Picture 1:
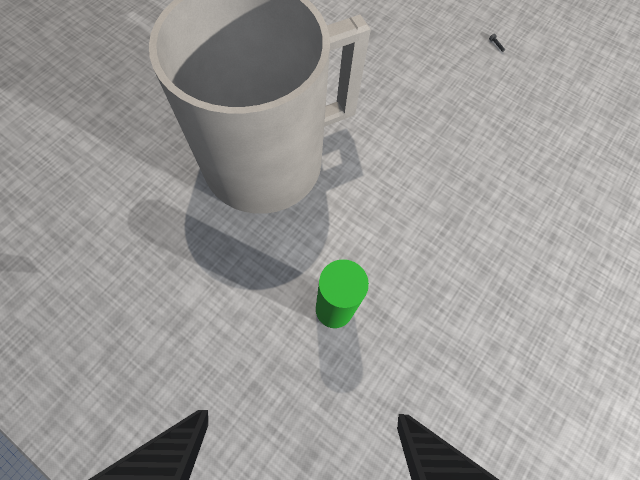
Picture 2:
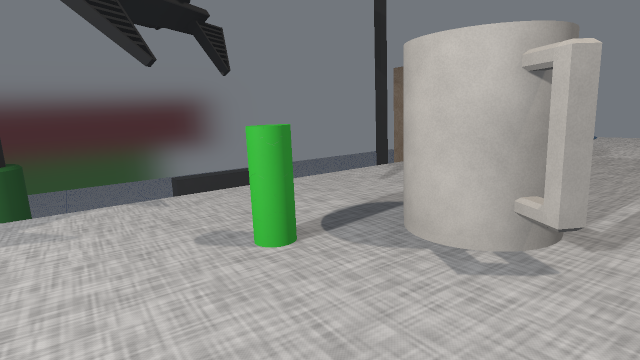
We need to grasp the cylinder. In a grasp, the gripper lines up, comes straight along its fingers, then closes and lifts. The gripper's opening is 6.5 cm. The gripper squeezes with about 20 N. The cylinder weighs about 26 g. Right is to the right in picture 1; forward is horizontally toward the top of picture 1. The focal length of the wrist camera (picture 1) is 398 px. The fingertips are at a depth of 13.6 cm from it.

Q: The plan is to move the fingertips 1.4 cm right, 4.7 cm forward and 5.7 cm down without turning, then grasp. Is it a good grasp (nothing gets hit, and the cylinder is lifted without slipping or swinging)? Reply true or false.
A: false

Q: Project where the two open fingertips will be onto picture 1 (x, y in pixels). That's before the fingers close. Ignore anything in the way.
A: (269, 311) and (394, 314)
